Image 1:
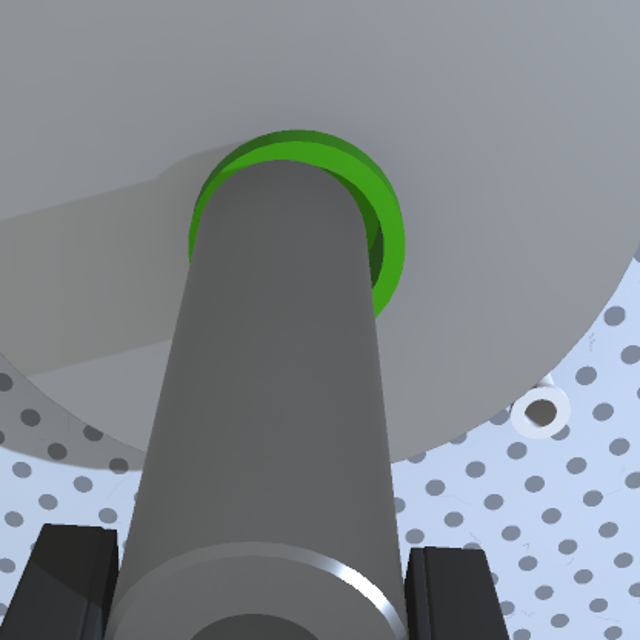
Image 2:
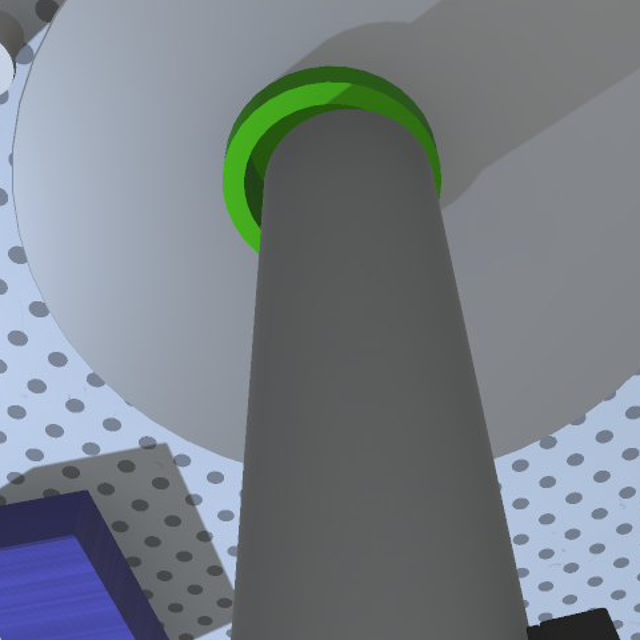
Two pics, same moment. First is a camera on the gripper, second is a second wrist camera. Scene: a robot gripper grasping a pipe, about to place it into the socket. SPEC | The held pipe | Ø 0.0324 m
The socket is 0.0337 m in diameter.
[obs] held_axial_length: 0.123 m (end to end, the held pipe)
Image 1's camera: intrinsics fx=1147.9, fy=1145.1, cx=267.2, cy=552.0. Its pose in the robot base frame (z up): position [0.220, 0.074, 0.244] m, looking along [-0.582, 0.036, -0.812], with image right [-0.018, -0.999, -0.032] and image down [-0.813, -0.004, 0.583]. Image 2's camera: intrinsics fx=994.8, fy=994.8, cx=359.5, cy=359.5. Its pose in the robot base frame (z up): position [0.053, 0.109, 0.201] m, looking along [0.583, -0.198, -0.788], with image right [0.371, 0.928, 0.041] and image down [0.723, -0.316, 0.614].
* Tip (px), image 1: (281, 244)
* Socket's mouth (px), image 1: (296, 251)
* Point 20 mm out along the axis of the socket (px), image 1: (295, 293)
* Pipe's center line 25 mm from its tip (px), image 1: (278, 296)
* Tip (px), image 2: (349, 188)
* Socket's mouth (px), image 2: (332, 187)
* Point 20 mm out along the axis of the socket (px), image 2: (334, 241)
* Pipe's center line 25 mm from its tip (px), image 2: (353, 258)
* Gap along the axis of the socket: 0 mm
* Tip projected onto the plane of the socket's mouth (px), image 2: (349, 188)
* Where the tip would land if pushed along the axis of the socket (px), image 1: (281, 244)
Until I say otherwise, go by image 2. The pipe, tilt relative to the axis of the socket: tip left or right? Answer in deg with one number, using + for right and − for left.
0
